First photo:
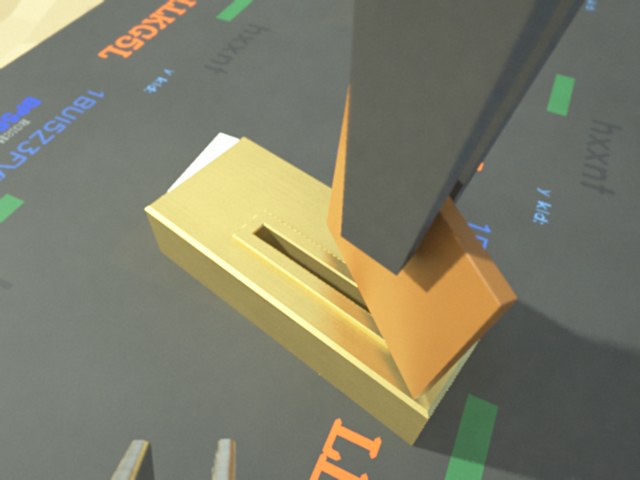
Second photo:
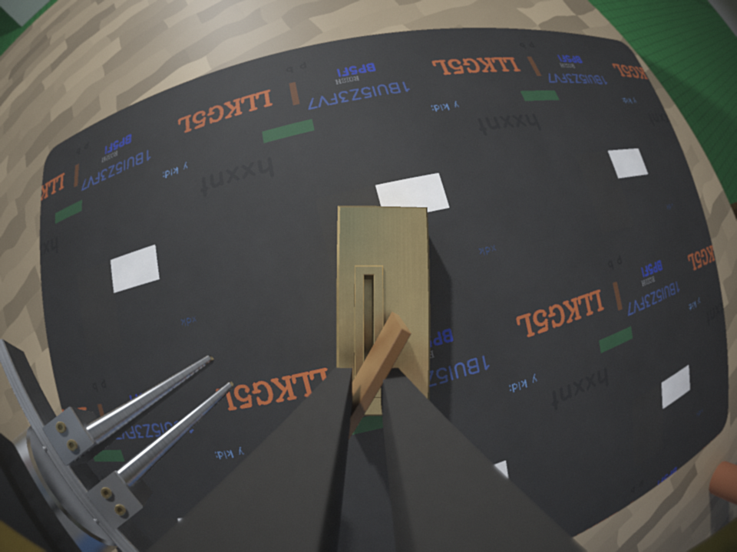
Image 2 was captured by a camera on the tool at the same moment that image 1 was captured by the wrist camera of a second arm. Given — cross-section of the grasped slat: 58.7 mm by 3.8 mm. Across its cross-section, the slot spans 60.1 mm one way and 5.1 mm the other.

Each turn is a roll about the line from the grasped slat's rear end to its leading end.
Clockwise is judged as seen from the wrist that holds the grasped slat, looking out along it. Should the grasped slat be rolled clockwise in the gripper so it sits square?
no
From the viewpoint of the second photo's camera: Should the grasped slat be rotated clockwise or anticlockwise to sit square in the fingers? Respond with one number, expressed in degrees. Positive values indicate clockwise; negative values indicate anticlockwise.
-29
